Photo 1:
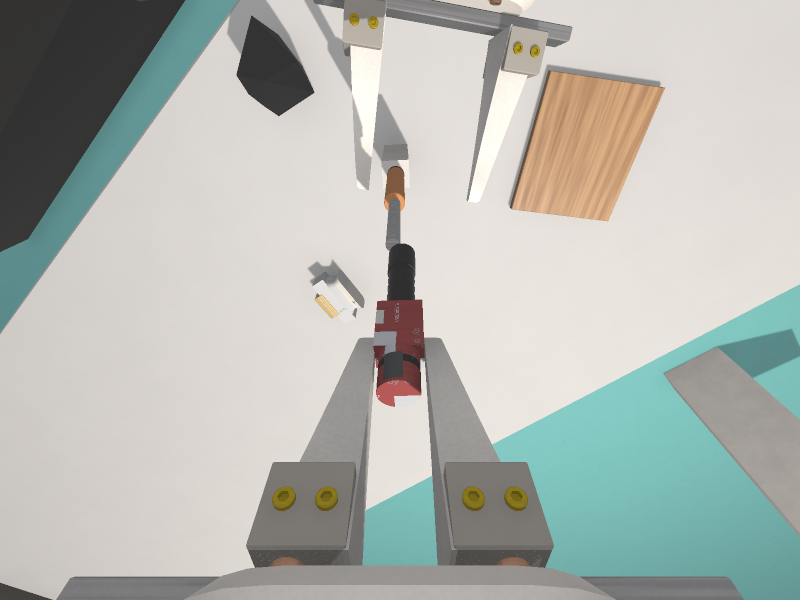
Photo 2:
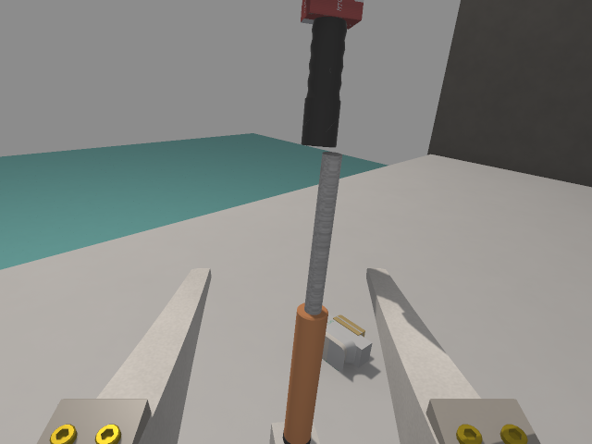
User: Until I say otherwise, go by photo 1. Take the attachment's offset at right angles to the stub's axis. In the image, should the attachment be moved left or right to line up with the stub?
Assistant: Left

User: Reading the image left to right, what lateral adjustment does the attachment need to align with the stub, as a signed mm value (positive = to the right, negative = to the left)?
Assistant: -4.3 mm

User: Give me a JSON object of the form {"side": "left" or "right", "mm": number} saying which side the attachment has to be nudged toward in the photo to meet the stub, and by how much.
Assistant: {"side": "left", "mm": 4.3}

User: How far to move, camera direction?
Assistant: 3.8 mm toward the camera.

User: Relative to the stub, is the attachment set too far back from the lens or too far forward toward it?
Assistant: Too far back from the lens, 3.8 mm.

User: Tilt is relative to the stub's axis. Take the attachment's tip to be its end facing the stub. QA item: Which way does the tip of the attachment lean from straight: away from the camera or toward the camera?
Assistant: The tip leans 9° toward the camera.
